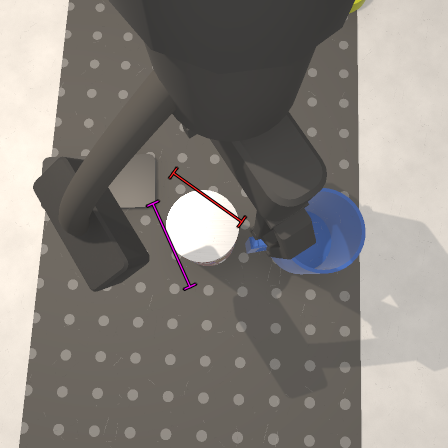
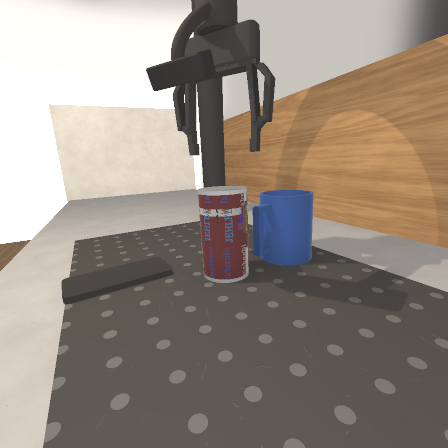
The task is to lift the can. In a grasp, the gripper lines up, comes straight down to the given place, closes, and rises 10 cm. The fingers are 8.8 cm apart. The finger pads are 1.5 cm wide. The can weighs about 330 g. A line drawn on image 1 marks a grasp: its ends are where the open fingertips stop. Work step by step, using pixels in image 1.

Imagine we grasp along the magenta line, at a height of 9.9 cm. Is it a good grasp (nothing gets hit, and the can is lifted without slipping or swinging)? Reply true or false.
Open fingertips: [152, 203] and [190, 286]
Way in: clear.
The fingers overlap it by 2.3 cm from their tips.
They meet a corner or a slope.
That's too steep for friction to hold.
Answer: false
